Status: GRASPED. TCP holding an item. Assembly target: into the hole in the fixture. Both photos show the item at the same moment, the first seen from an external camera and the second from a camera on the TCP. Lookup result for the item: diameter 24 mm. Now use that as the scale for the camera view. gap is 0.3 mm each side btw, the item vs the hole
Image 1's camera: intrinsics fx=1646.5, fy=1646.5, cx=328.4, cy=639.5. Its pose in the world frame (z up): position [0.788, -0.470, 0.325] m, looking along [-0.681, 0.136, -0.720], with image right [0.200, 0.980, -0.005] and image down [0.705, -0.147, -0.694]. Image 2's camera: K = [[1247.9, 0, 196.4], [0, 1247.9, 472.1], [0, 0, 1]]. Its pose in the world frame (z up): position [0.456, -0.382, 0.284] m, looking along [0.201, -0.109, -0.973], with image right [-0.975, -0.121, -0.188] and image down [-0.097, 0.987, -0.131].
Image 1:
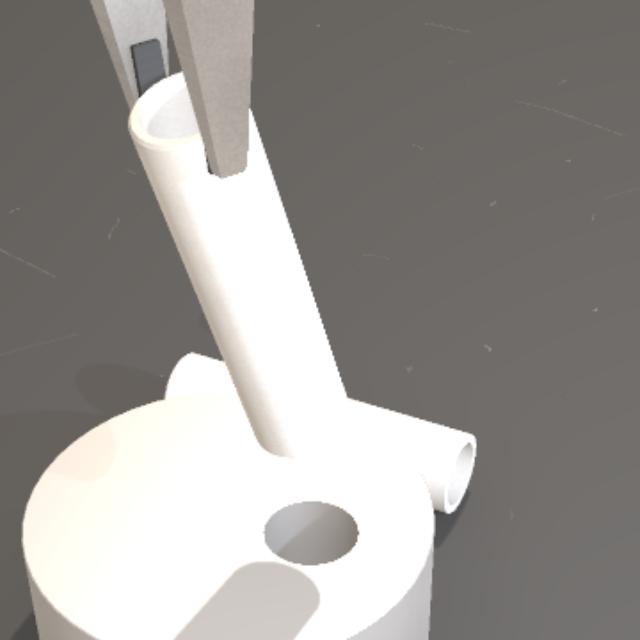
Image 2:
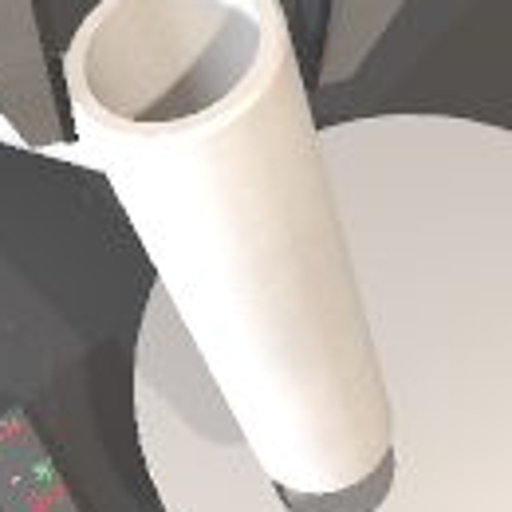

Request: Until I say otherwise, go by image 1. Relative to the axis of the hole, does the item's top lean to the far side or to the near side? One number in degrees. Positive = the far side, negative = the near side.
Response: -9.0

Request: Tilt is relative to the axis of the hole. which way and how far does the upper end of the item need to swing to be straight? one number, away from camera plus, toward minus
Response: +9.0°

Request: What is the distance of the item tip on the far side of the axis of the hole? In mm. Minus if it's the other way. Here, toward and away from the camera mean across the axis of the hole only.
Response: +1

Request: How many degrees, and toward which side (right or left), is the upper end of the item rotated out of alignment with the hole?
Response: 13.4° to the left

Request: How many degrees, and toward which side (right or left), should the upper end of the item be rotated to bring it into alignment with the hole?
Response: 13.4° to the right

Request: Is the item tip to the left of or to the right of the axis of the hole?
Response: Left

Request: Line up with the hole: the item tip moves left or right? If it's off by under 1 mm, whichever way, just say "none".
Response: Right
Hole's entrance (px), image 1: x=311, y=532
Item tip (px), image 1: x=302, y=419
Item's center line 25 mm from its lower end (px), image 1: x=275, y=347
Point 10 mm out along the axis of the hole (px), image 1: x=310, y=503
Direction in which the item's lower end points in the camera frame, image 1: [0.23, 0.55, 0.80]
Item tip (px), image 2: x=321, y=427
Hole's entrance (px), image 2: x=332, y=465
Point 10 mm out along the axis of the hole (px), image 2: x=327, y=458
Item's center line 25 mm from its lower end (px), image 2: x=294, y=358
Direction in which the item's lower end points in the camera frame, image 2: [0.26, 0.39, 0.89]
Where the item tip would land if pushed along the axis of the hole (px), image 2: x=338, y=458
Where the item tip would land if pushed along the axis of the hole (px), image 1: x=304, y=530
